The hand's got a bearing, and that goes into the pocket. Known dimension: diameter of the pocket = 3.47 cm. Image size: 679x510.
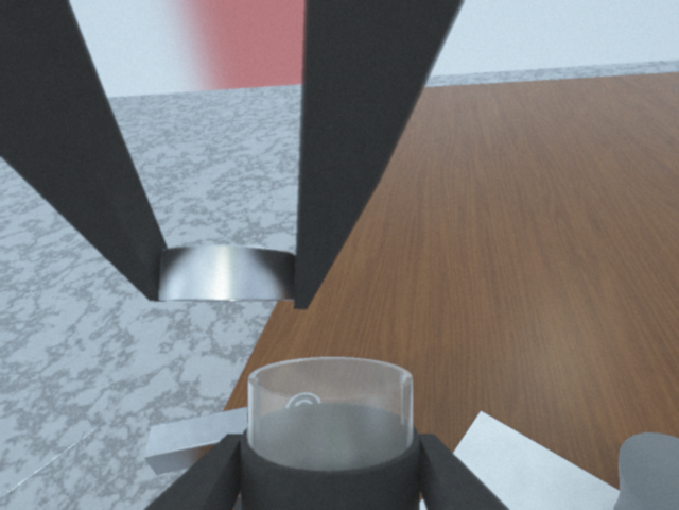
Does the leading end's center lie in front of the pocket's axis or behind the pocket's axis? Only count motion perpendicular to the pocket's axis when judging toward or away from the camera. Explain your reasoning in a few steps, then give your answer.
Leading end at (229, 300), pocket at (330, 374)
Gap along the axis ≈ 16.7 mm
Pushed straight in, it lands at (229, 364)
Its miss has a component of 13.4 px away from the viewer
Scale that way ≈ 0.97 px/mm
Offset = 13.4 / 0.97 = 13.8 mm
Answer: behind
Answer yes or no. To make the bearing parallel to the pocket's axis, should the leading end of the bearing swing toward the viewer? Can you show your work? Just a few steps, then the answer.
If it were straight, the bearing would be seen about 86° from end-on
It's seen about 91° from end-on
Its back end leans 91 - 86 = 5° away from the viewer, so its leading end points toward the viewer
Answer: no
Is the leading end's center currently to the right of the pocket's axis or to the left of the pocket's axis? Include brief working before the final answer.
Leading end at (229, 300), pocket at (330, 374)
Gap along the axis ≈ 16.7 mm
Pushed straight in, it lands at (229, 364)
Its miss has a component of 101.4 px to the left
Scale that way ≈ 4.06 px/mm
Offset = 101.4 / 4.06 = 25.0 mm
Answer: left
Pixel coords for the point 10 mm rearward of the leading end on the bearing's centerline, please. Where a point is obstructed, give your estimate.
(230, 262)
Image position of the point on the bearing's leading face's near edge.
(220, 298)
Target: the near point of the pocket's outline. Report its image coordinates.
(342, 396)
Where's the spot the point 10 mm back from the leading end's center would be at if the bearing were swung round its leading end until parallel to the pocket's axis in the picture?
(230, 262)
